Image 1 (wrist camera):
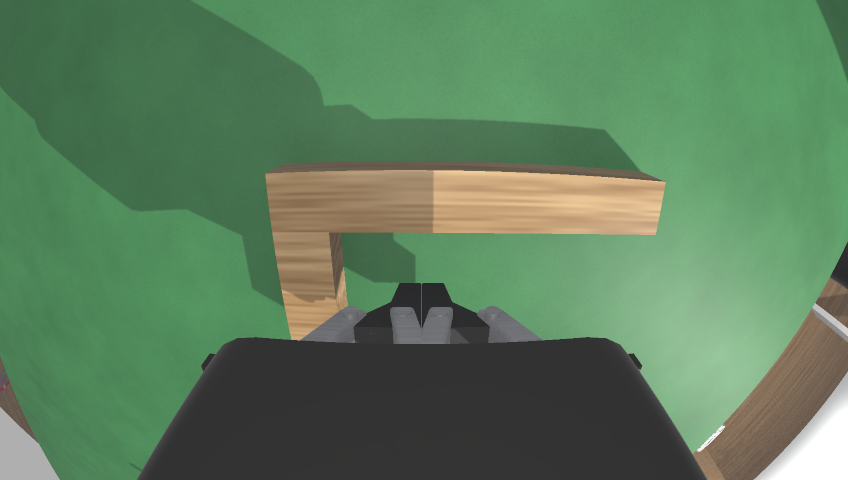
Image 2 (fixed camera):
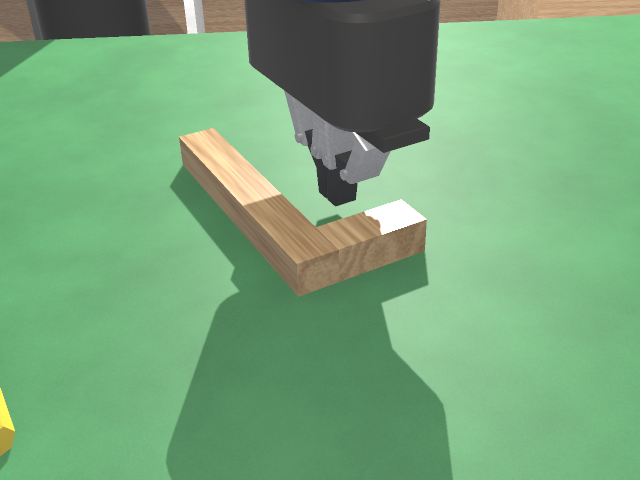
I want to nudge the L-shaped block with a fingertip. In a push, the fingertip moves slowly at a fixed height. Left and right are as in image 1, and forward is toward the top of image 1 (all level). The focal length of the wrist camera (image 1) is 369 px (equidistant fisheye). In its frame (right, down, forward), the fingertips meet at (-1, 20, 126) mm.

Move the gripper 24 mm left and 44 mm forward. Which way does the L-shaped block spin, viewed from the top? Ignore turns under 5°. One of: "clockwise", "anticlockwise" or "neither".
clockwise

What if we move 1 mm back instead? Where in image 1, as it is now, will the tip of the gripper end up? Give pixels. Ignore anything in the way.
(421, 300)

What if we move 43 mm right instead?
(542, 294)

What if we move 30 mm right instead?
(506, 296)

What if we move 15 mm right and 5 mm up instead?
(465, 304)
